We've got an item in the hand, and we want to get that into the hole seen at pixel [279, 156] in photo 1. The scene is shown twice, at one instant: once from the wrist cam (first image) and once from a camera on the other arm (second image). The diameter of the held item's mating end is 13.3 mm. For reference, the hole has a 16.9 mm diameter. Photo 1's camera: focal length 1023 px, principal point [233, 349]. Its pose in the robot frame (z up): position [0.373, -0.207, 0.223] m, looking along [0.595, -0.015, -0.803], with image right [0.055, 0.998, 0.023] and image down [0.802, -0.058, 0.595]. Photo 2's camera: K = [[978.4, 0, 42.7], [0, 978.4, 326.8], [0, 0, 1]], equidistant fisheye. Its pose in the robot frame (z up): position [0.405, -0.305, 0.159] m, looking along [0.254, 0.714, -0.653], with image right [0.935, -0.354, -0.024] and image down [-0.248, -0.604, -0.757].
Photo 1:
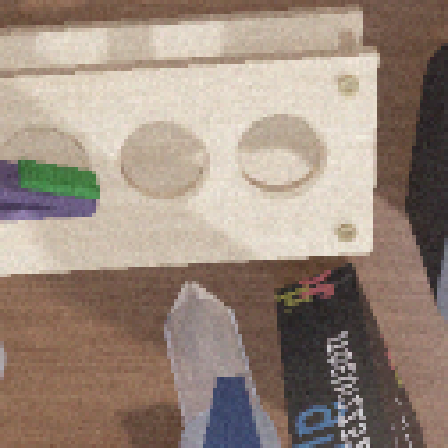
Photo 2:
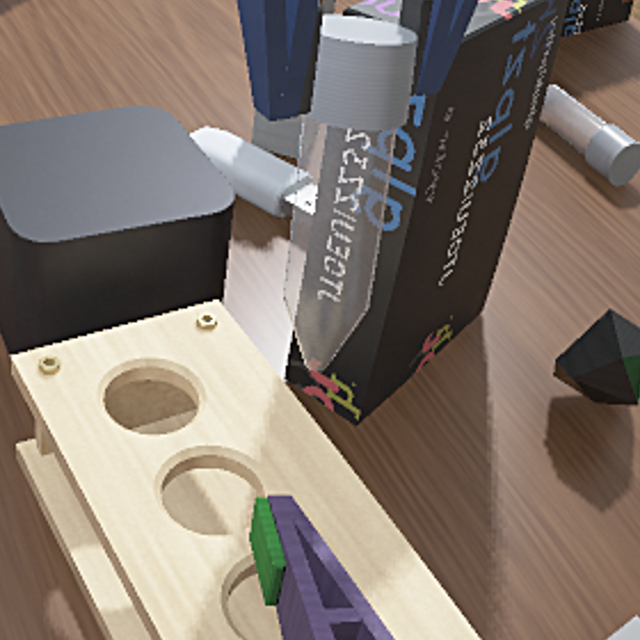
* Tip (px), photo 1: [190, 288]
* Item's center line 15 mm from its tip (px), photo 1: [202, 336]
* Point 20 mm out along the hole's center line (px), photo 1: [285, 206]
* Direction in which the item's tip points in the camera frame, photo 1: [-0.18, -0.64, 0.75]
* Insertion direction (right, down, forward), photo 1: [-0.02, -0.60, 0.80]
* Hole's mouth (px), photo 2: [151, 395]
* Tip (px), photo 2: [315, 365]
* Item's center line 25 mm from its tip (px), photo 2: [337, 221]
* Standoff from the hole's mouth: 16.4 mm
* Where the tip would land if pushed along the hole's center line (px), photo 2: [299, 436]
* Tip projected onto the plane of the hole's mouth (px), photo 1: [191, 245]

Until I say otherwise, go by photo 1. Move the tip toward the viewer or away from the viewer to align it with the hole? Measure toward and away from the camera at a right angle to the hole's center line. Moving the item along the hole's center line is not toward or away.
Toward

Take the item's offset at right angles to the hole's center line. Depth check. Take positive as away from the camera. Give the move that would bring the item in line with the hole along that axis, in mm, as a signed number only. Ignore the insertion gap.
-19.1

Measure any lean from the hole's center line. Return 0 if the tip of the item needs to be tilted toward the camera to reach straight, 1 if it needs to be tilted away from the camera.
1

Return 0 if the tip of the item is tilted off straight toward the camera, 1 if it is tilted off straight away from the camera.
0

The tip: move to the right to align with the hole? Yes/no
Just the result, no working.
Yes

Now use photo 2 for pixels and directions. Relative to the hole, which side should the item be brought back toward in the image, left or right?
Left

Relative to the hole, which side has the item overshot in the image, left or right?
Right
